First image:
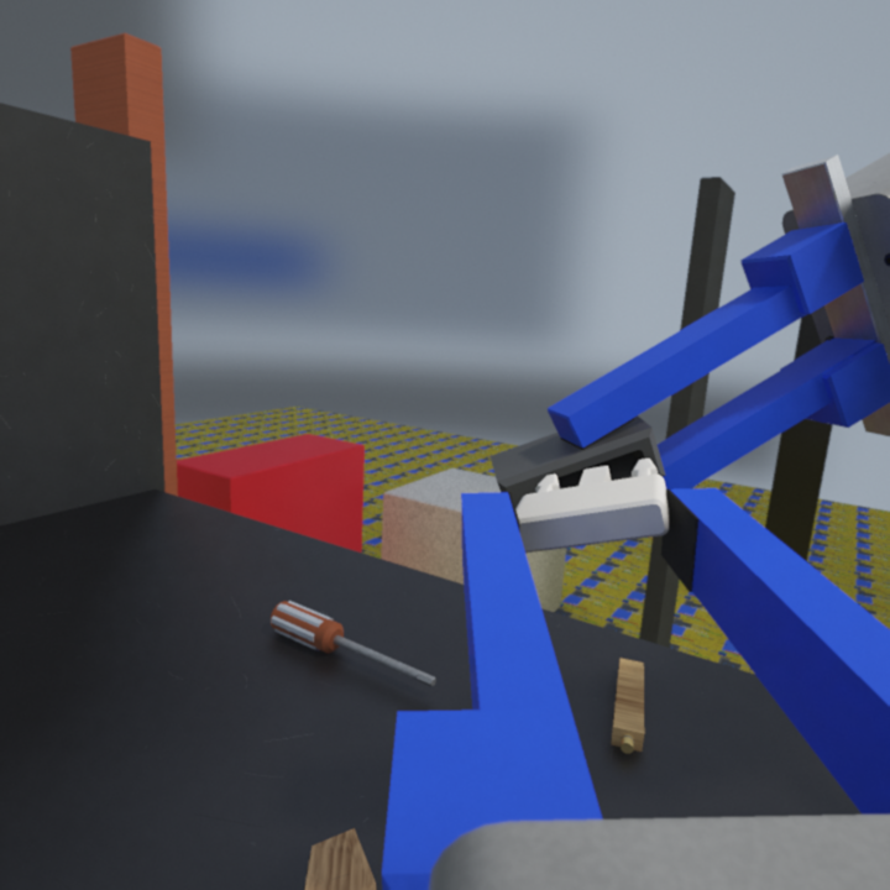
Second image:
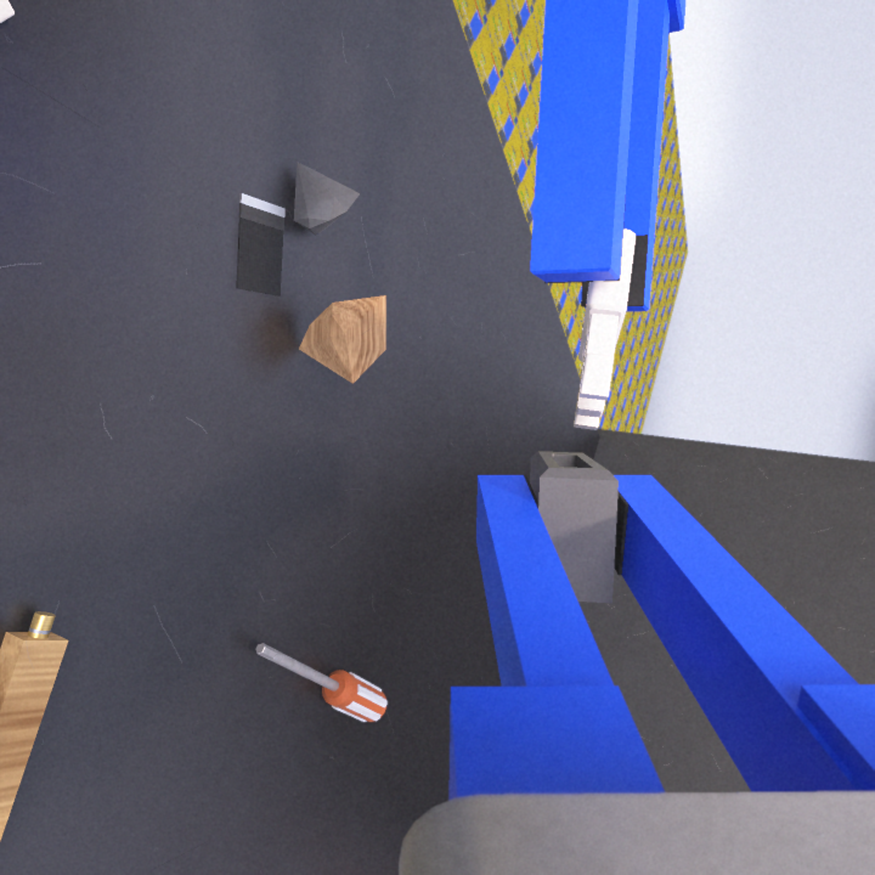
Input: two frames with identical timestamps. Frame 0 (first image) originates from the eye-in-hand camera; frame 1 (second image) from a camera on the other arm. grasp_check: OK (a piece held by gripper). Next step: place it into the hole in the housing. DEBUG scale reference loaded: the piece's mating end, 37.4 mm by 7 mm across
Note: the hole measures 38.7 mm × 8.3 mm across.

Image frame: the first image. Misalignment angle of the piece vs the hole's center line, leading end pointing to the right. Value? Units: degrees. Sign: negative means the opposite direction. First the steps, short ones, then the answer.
Leading end at (598, 477)
30 mm back along its center line: (589, 509)
If it were straight, that would be at (623, 512)
The difference has a component of 32.9 px to the left
At about 3.57 px/mm, that's 32.9 / 3.57 = 9.2 mm
Its rear end leans asin(9.2 / 30) = 18° that way, so its leading end points to the right
=> 18
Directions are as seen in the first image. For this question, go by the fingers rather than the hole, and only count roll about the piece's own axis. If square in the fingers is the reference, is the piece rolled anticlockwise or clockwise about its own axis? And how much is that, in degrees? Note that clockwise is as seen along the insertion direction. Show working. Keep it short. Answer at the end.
Across its leading end, its midline runs from (547, 485) to (652, 468)
Square in the fingers, that would run from (546, 473) to (653, 481)
So it's rolled about 14° anticlockwise
=> 14° anticlockwise
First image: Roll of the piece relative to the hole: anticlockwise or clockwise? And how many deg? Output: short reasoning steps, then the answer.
Across its leading end, its midline runs from (547, 485) to (652, 468)
Matched to the hole, that would run from (548, 489) to (651, 464)
So it's rolled about 5° clockwise
=> 5° clockwise
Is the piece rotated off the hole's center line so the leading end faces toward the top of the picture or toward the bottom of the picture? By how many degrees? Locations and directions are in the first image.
1° down
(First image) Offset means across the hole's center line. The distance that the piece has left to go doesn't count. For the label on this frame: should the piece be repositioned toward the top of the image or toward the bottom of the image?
Bottom
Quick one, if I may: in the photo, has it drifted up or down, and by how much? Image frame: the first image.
Up, 4.8 mm
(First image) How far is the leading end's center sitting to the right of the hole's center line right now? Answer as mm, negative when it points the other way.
-0.8
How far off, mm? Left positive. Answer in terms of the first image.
0.8 mm
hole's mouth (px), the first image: (590, 478)
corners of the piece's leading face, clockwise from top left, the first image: (545, 475), (650, 458), (654, 479), (549, 495)
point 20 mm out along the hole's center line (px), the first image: (605, 498)
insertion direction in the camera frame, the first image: [-0.01, -0.29, 0.96]
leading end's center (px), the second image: (589, 413)
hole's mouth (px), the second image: (569, 460)
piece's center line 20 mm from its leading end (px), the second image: (598, 345)
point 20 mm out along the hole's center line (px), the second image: (572, 388)
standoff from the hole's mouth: 13.3 mm
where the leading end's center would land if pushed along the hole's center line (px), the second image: (587, 461)
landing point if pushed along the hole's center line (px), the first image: (589, 464)
